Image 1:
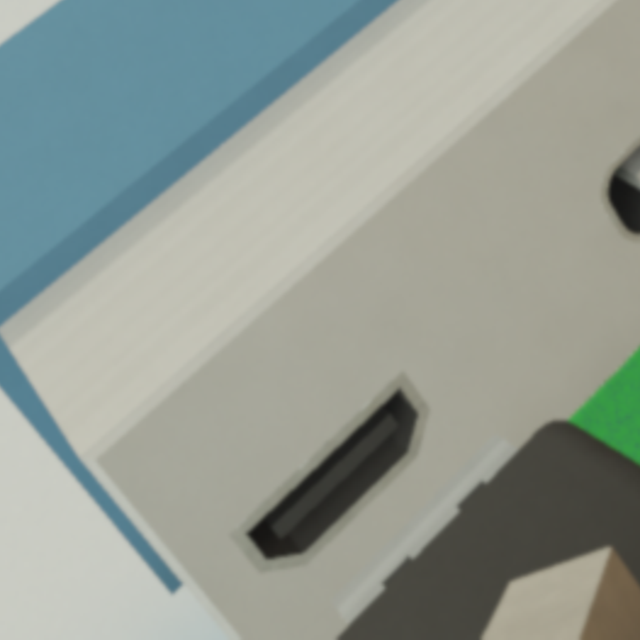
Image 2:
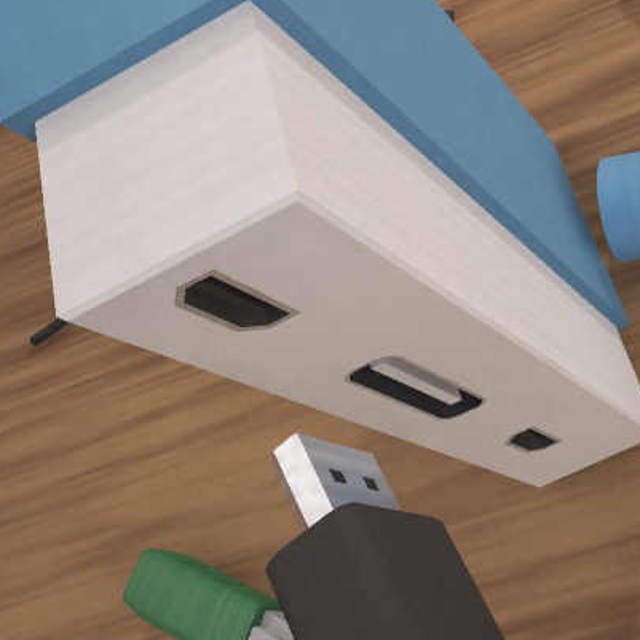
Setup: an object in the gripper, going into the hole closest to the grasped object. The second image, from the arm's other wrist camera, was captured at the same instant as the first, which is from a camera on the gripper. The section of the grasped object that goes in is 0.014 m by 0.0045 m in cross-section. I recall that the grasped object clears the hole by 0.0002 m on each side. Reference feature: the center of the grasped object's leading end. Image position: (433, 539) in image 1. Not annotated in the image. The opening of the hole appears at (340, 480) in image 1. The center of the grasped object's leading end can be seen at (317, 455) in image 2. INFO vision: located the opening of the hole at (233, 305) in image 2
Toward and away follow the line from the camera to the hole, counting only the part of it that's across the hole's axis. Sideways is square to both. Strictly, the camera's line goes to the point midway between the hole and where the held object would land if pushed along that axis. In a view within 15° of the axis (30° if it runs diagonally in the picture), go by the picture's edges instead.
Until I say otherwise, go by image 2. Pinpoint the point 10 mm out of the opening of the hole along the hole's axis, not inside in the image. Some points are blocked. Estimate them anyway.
(251, 394)
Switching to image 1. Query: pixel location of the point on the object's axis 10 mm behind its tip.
(489, 591)
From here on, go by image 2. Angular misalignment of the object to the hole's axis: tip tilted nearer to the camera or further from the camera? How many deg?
further, 6°
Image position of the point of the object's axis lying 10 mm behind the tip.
(362, 549)
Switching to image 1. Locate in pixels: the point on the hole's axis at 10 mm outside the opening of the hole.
(398, 543)
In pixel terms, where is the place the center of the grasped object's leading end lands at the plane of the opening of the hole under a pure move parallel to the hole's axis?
(324, 423)
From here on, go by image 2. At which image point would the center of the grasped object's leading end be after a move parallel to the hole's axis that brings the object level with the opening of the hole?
(278, 289)
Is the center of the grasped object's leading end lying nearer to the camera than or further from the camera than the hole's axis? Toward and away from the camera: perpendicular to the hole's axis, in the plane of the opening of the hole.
nearer
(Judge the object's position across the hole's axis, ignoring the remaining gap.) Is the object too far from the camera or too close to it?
Too close to the camera, by 1.0 mm.
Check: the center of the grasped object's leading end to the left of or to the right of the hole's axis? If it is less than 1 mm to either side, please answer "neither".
right
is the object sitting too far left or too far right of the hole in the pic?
too far right
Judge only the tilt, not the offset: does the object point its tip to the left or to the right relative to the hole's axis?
left
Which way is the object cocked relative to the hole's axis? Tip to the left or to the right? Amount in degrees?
left, 11°
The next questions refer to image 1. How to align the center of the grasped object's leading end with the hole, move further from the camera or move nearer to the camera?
further
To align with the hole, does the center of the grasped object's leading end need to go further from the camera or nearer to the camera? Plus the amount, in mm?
further, 4.6 mm
